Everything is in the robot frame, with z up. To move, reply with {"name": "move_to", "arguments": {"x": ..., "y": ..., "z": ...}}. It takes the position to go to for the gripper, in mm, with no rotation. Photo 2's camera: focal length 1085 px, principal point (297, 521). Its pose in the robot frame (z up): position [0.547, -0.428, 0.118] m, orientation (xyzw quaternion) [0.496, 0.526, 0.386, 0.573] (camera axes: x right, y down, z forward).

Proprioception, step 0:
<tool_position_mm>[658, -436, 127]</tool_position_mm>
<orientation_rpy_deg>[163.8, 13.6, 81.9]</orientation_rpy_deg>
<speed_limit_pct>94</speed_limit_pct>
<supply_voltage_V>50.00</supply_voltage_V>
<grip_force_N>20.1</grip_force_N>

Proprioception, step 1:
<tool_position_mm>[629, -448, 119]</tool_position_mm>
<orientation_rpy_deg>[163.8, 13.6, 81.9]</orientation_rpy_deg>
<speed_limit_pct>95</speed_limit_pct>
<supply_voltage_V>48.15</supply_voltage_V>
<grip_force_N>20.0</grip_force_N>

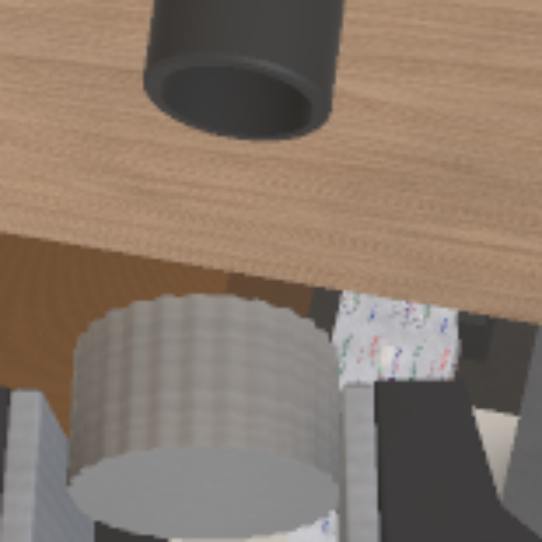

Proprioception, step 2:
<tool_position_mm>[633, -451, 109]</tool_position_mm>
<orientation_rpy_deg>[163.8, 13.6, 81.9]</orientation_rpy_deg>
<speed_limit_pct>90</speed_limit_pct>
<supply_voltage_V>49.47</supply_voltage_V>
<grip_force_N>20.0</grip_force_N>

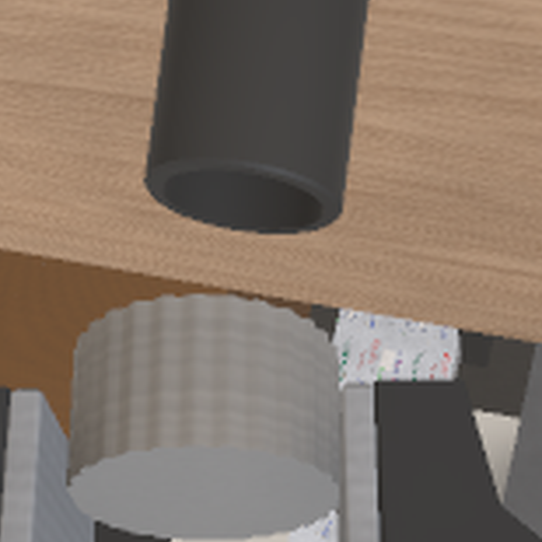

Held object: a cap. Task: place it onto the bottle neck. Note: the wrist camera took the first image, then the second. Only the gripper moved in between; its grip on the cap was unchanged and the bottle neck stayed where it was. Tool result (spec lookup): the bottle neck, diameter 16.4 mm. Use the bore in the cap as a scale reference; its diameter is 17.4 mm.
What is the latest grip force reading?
20.0 N

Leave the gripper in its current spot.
{"name": "move_to", "arguments": {"x": 633, "y": -451, "z": 109}}
